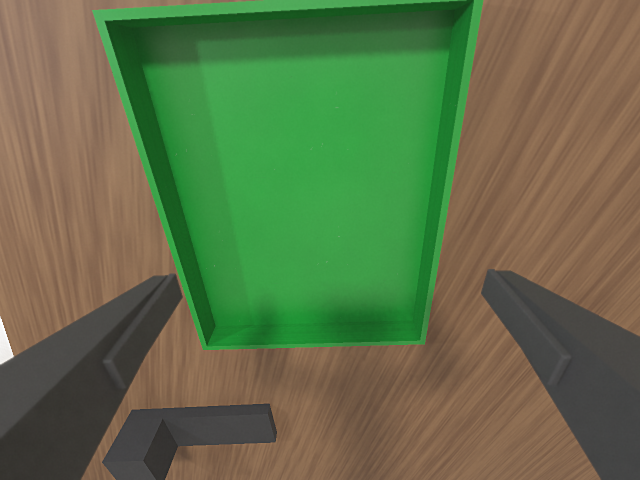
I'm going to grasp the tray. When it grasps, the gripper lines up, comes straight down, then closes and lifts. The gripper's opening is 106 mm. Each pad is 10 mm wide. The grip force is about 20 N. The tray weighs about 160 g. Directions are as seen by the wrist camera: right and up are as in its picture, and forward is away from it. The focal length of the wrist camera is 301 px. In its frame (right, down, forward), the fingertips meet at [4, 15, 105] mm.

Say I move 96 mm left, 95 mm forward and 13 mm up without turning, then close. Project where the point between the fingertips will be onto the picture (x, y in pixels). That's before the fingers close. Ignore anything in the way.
[181, 243]

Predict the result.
It's held firmly, and lifts cleanly.

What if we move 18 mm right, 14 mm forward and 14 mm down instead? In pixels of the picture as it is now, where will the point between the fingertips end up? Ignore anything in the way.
[374, 314]

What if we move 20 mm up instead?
[330, 224]

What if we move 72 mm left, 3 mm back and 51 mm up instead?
[118, 133]

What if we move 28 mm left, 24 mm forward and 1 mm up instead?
[262, 272]
